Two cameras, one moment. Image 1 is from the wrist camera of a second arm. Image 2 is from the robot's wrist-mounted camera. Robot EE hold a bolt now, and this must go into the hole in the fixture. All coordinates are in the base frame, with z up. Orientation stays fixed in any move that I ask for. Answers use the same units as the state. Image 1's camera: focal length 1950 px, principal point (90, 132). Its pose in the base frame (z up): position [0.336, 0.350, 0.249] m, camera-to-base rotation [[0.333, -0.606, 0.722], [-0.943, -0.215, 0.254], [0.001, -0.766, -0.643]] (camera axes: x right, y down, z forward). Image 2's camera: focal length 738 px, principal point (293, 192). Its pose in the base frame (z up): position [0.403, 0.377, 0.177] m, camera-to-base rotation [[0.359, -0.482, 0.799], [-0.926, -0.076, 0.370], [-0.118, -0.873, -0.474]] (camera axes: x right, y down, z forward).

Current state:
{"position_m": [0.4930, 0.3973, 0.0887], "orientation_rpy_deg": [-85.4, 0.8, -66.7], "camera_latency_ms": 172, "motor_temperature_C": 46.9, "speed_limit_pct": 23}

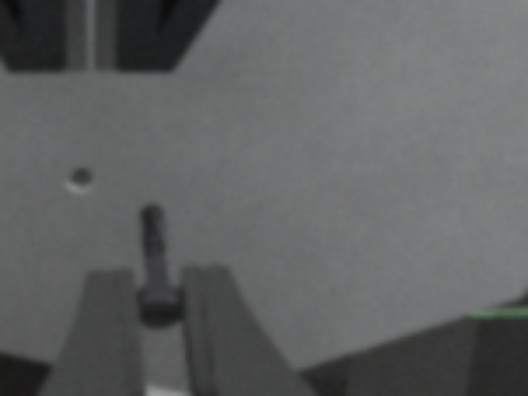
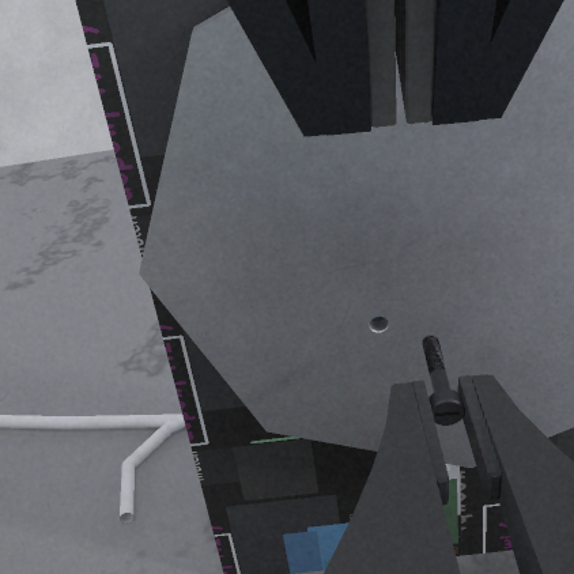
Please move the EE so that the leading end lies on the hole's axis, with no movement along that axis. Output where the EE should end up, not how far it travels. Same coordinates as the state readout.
[0.4898, 0.4047, 0.0863]
